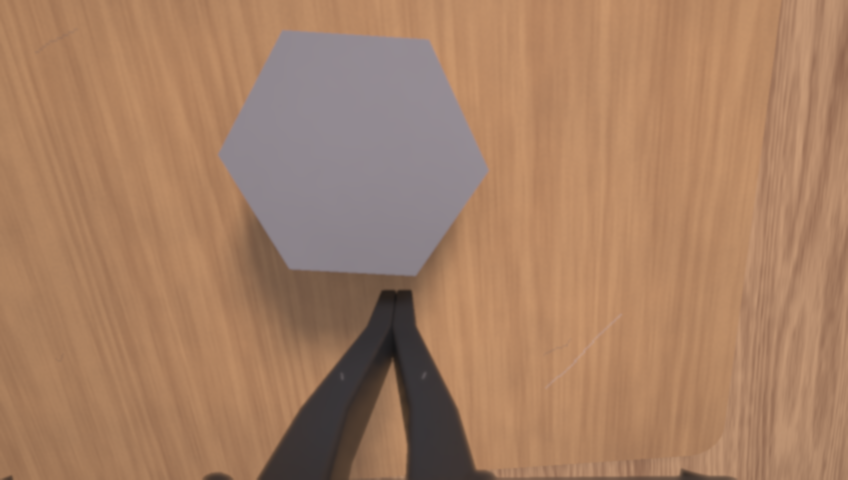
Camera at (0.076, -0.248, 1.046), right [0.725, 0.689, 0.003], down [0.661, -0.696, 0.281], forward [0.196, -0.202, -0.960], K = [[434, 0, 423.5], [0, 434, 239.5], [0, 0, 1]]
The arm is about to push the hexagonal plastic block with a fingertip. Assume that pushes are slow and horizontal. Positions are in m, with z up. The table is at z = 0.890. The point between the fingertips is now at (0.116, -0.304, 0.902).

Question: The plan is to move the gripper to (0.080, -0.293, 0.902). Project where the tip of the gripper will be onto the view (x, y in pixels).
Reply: (340, 220)

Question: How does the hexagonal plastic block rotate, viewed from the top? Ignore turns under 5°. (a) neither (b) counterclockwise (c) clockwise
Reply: c
